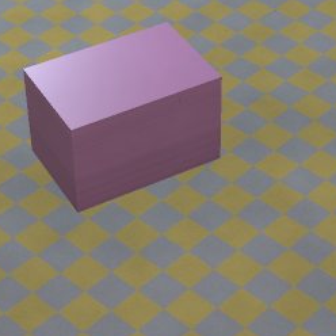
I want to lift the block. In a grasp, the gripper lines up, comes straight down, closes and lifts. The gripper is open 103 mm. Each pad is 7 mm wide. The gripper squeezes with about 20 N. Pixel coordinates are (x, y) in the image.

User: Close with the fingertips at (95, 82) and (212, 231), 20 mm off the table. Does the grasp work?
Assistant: Yes.
